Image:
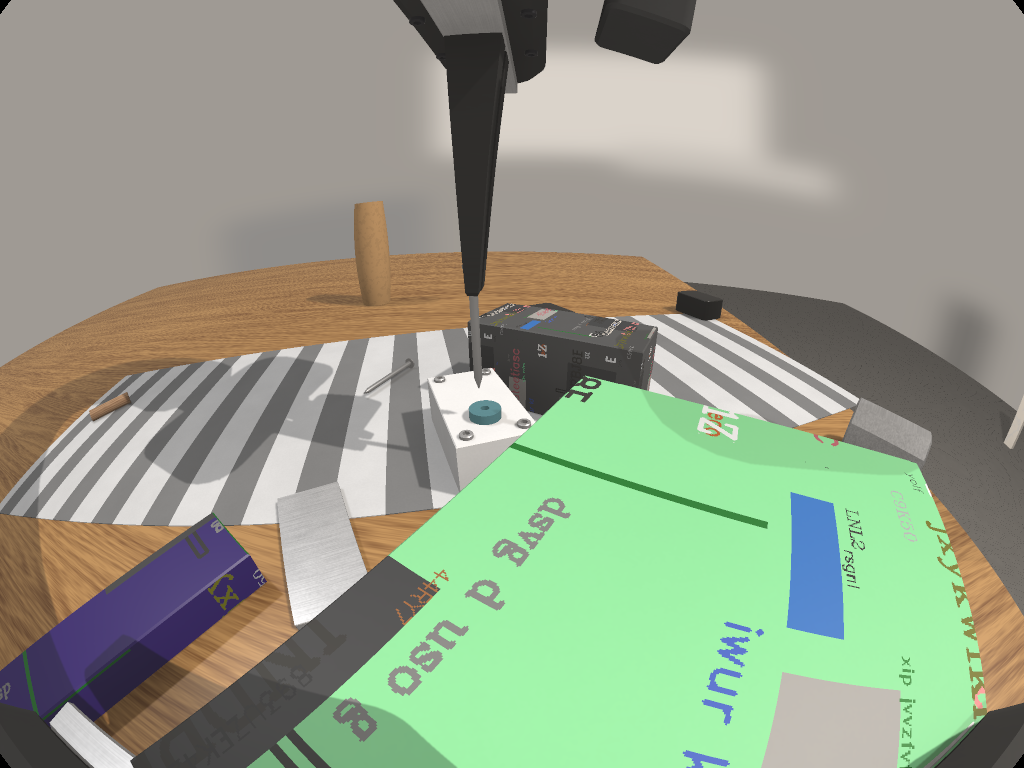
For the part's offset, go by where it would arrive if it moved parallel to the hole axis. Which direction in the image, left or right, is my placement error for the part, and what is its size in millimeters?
Left, 2.0 mm

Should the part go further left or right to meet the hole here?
right

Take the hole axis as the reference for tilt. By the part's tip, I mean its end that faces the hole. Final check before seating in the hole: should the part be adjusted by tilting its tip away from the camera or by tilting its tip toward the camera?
It should be adjusted by tilting its tip 4.5° toward the camera.
